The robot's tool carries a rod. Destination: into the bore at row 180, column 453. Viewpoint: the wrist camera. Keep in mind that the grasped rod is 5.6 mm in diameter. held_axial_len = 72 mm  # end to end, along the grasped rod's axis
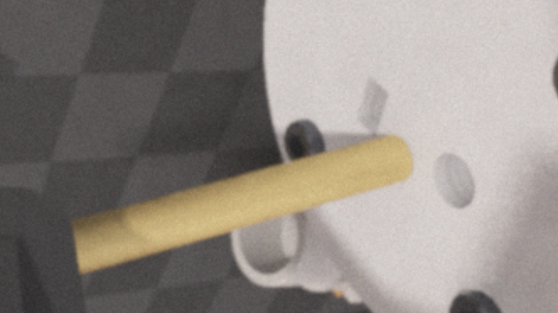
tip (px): (396, 158)
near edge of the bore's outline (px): (472, 175)

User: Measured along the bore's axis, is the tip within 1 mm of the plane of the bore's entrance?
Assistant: yes
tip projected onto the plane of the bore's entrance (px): (398, 157)

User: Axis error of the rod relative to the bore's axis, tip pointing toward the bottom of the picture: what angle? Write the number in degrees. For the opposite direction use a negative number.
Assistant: 2

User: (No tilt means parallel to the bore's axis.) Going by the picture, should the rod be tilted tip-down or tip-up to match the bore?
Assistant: tip-up

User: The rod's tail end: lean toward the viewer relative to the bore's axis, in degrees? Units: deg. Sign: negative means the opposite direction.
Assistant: -1

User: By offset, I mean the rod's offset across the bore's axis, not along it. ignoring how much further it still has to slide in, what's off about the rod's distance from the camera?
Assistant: it's too far

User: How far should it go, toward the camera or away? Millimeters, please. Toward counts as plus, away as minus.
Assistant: +7.5 mm
